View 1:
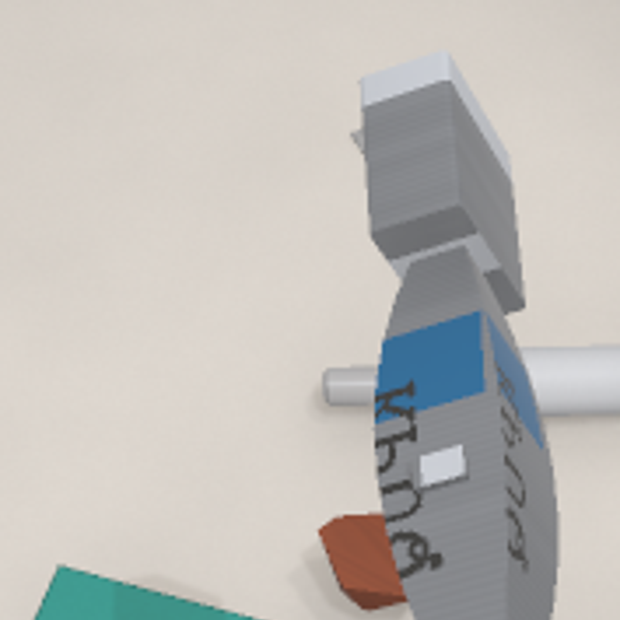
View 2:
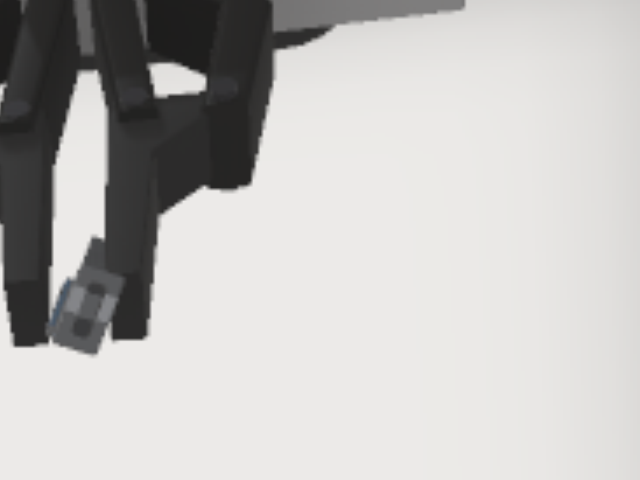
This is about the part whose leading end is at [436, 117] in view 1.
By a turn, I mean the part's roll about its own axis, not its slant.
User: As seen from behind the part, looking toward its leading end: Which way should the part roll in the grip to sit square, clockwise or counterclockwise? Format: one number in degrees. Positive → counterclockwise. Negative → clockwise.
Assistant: -21.9

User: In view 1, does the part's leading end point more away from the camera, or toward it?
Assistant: Away

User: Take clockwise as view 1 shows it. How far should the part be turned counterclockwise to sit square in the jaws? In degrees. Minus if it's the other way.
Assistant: -21.9

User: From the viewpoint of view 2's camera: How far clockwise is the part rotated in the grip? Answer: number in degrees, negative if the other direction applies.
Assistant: 21.9

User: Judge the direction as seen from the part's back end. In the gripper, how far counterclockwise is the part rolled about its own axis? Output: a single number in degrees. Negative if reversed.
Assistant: 21.9
